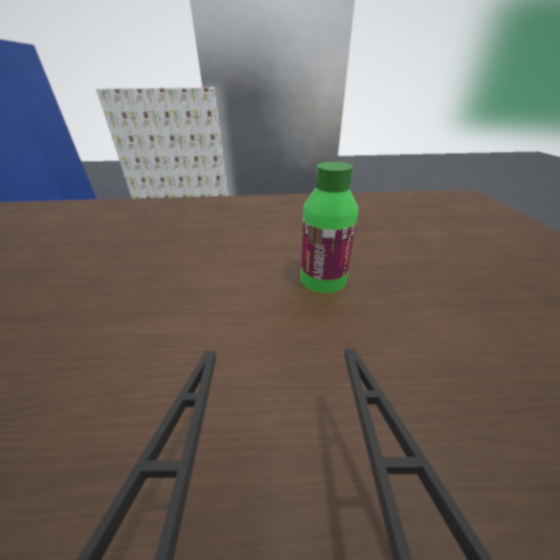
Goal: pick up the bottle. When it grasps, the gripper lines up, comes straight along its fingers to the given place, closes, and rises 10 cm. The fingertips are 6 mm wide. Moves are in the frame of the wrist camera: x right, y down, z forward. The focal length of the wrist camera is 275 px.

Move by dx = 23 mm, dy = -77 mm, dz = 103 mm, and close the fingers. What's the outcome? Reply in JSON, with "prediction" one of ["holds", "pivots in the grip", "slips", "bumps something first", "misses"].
{"prediction": "bumps something first"}

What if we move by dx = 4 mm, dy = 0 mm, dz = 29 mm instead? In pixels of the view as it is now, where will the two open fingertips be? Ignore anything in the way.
(232, 341) and (340, 339)
